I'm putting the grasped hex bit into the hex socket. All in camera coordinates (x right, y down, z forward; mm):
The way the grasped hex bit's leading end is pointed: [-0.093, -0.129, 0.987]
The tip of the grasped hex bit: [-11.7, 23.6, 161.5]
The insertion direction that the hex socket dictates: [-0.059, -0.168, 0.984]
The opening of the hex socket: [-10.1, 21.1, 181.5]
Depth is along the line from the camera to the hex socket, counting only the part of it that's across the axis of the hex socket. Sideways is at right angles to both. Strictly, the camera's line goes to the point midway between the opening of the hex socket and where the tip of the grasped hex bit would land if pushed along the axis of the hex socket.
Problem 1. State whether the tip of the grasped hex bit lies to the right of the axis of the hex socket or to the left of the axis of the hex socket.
left
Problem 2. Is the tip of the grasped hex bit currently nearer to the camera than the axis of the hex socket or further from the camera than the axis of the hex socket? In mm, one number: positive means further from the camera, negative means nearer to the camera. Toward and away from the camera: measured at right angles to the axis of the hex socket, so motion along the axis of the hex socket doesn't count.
-0.9
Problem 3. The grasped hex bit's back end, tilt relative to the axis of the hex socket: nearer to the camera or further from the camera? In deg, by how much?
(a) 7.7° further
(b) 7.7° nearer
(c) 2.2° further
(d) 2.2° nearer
d
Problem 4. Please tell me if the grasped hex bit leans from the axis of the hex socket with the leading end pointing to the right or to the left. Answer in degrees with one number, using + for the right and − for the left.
-1.9
